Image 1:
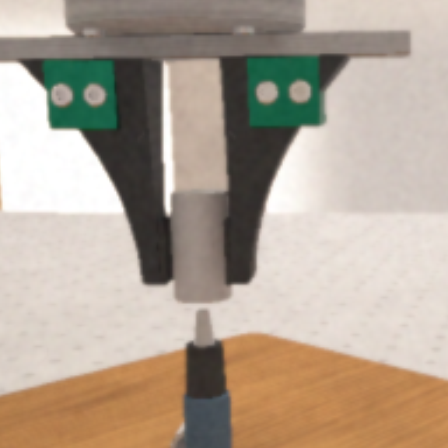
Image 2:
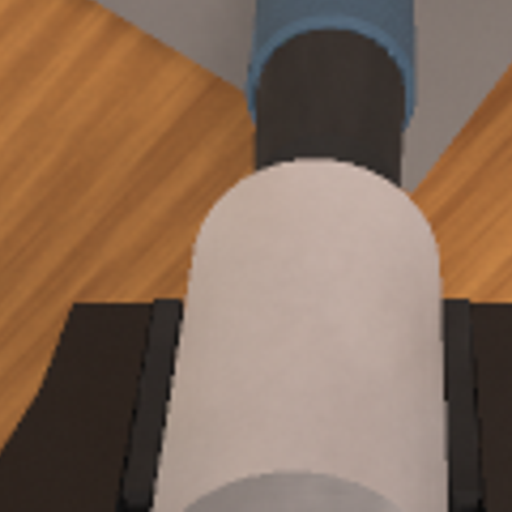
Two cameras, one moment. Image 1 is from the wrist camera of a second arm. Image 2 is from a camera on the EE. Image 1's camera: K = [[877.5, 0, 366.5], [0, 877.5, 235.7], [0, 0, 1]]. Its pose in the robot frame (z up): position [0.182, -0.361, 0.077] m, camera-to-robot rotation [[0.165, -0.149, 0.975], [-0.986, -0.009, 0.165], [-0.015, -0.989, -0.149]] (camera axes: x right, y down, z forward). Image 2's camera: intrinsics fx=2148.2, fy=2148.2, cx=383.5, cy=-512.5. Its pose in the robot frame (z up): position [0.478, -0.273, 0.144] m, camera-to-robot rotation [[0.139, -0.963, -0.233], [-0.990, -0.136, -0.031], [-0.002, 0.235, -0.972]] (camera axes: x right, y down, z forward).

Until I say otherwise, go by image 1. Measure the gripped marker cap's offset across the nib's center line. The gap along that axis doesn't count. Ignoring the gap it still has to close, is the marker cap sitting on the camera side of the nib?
No
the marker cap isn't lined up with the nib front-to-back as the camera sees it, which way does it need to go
forward, toward the camera
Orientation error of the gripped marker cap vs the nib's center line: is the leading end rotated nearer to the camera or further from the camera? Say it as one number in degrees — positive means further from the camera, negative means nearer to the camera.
-1
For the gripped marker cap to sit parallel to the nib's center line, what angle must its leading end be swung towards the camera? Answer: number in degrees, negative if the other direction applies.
-1
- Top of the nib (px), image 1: (202, 310)
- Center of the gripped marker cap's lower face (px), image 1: (203, 297)
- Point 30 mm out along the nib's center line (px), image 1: (197, 197)
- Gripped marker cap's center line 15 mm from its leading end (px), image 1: (201, 242)
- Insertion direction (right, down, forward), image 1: [0.02, 0.99, 0.15]
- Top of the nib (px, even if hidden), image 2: (321, 278)
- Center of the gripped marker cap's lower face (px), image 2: (316, 268)
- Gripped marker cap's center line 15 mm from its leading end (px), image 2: (306, 427)
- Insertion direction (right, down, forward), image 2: [0.00, -0.23, 0.97]
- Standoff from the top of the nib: 2.8 mm
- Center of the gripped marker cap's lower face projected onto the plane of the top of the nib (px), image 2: (317, 242)
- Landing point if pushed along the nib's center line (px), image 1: (204, 308)
